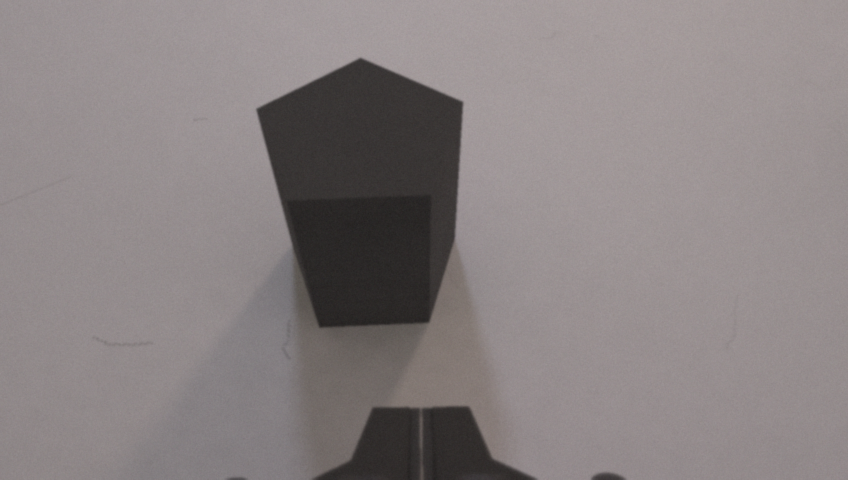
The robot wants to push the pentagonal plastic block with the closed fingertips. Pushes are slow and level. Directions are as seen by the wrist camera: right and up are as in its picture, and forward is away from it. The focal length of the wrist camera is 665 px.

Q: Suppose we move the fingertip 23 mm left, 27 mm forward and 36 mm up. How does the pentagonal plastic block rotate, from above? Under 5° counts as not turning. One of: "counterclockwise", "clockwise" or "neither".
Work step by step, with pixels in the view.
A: The push goes from (421, 450) to (301, 220).
In the view, it goes mostly up.
The center of mass is at (367, 204). Projected to the push's height, it's at (364, 171).
The push's line passes left of the center of mass.
Pushing up, left of the center of mass, turns it clockwise.
Answer: clockwise
